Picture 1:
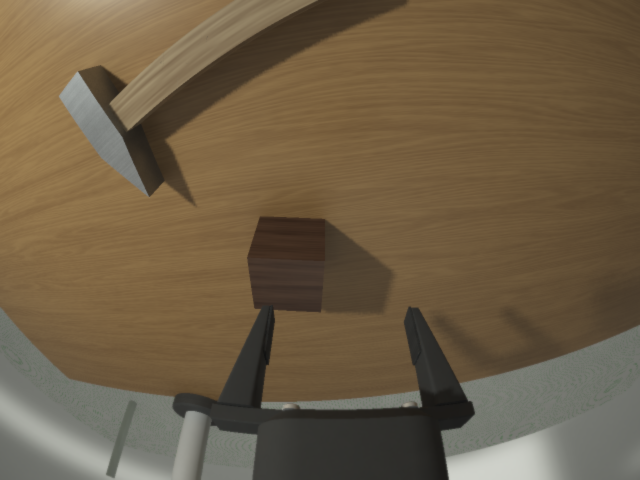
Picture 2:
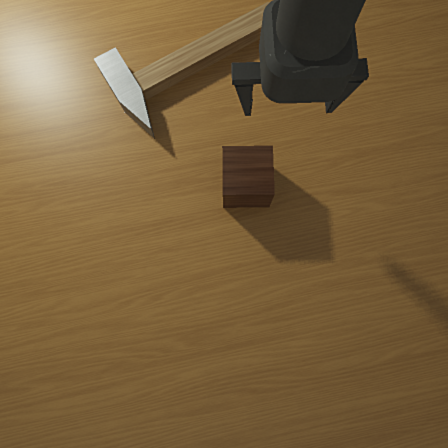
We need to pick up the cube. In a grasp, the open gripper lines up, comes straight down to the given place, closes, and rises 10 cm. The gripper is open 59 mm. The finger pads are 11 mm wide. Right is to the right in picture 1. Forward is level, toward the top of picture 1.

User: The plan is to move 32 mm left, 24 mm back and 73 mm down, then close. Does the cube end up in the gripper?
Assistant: Yes.

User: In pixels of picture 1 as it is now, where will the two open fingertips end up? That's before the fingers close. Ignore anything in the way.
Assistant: (244, 251) and (331, 253)
